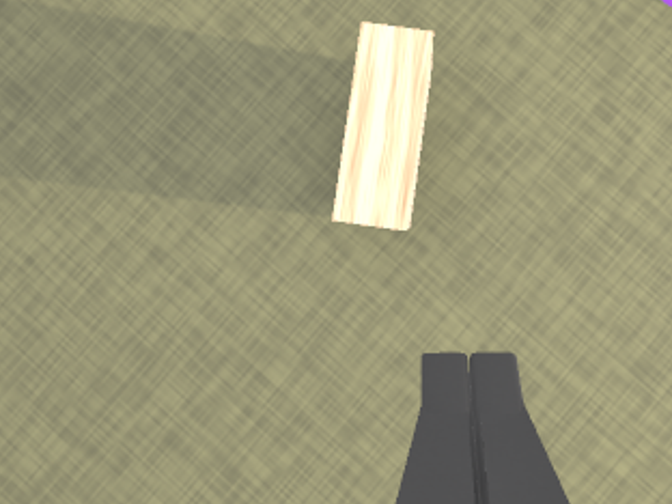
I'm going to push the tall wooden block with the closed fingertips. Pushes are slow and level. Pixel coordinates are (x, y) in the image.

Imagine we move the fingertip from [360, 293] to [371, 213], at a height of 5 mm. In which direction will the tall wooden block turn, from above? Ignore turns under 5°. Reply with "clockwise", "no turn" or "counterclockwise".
no turn
